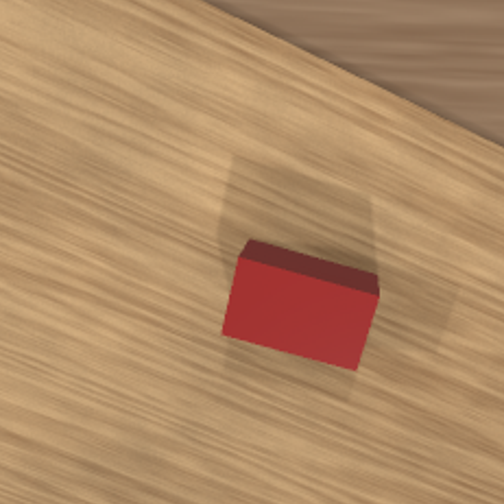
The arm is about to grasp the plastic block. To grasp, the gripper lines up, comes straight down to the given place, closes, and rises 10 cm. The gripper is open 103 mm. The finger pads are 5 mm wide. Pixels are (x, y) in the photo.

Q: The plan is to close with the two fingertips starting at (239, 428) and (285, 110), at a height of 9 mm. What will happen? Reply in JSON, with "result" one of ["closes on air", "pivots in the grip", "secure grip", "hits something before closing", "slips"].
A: {"result": "secure grip"}
